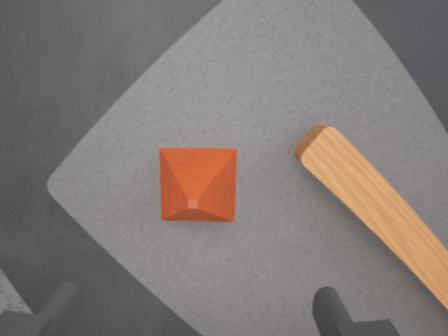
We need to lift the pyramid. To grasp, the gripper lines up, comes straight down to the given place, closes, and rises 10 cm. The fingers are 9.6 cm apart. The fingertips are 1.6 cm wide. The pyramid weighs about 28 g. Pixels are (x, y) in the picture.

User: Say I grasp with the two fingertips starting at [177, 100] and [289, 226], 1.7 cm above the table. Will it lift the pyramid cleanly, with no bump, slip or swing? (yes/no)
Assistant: no
